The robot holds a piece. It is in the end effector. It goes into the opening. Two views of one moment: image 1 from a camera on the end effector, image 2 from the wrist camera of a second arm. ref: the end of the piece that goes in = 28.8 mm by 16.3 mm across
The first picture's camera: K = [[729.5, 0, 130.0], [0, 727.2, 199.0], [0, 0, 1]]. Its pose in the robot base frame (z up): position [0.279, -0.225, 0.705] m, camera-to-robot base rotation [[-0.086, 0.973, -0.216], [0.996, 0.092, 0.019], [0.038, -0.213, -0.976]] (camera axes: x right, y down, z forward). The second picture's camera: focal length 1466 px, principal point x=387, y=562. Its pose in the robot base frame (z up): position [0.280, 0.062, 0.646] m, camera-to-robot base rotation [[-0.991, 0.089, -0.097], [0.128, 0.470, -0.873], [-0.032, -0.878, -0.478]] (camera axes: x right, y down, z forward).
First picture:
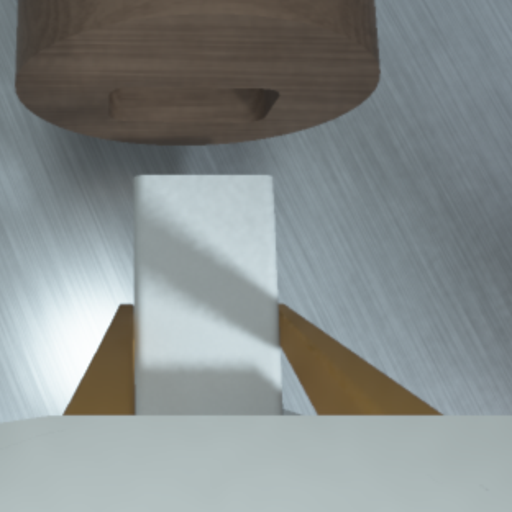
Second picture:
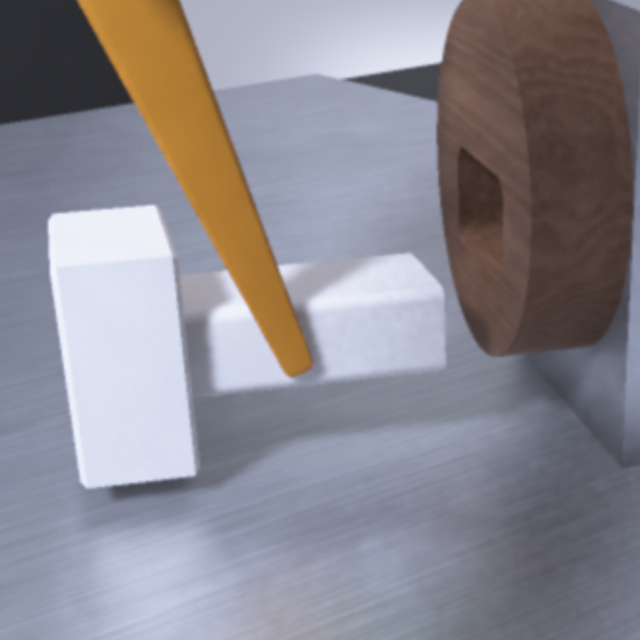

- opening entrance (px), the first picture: x=191, y=105
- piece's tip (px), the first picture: x=200, y=184
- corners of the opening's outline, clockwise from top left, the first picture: x=109, y=86, x=284, y=88, x=261, y=122, x=108, y=120
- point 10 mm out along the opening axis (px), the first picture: x=191, y=155
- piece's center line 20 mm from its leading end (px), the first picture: x=202, y=277
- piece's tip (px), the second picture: x=426, y=310
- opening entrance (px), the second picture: x=479, y=212
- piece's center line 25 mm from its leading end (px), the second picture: x=298, y=323
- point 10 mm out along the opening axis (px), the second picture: x=428, y=216
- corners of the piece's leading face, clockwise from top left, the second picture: x=408, y=250, x=444, y=288, x=446, y=373, x=411, y=329
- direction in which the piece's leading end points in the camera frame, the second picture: [0.98, -0.13, 0.17]
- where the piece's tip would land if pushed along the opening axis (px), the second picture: x=485, y=304
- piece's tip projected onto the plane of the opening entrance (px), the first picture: x=199, y=132

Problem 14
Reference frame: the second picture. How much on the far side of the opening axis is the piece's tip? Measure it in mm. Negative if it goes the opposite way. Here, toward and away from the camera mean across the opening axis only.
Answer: 1

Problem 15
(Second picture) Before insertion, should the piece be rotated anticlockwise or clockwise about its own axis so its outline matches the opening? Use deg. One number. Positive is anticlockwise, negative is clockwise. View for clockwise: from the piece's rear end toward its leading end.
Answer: -2

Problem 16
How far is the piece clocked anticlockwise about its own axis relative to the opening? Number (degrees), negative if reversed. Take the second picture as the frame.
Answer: 2

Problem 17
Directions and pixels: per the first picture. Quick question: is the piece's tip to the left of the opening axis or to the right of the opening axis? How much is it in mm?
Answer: 2 mm right

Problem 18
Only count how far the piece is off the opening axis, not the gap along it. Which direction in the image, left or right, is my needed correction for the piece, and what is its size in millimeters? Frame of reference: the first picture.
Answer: Left, 2 mm
